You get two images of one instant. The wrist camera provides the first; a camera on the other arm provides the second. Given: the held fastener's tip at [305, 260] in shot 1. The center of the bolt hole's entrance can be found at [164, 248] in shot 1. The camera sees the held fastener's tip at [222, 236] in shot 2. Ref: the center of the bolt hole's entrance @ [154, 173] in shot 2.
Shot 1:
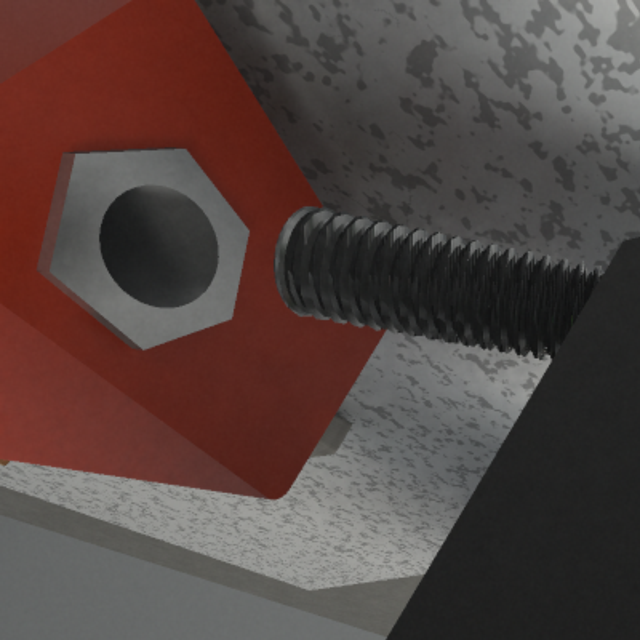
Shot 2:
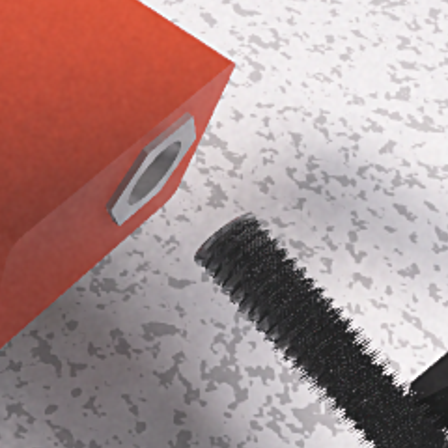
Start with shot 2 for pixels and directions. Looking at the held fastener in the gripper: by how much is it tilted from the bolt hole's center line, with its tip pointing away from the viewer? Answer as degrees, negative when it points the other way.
+4
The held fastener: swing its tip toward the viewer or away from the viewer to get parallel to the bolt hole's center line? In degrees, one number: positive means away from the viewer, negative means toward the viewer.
-4
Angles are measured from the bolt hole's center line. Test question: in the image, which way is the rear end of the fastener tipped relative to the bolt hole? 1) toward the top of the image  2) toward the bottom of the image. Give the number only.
2
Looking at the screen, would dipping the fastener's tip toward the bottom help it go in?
Yes
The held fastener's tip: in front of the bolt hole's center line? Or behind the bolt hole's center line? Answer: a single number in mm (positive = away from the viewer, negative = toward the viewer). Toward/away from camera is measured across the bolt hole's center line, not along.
+1
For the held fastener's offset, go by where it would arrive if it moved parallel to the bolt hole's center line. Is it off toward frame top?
No
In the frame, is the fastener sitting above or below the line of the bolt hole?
Below
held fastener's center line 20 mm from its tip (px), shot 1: [450, 289]
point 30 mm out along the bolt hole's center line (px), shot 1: [366, 272]
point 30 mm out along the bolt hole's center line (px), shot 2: [271, 259]
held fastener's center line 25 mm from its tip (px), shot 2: [307, 328]
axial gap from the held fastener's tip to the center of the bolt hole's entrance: 19 mm
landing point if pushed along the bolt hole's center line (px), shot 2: [149, 181]
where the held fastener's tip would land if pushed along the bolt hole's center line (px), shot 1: [178, 245]
